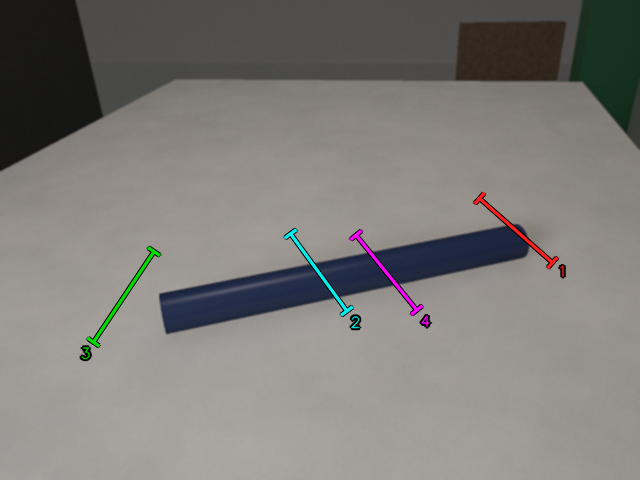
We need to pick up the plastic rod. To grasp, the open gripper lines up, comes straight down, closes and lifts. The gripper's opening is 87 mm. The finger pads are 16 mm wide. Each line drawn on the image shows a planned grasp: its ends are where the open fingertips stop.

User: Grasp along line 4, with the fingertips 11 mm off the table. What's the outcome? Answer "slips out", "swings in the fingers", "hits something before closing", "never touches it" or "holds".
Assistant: holds
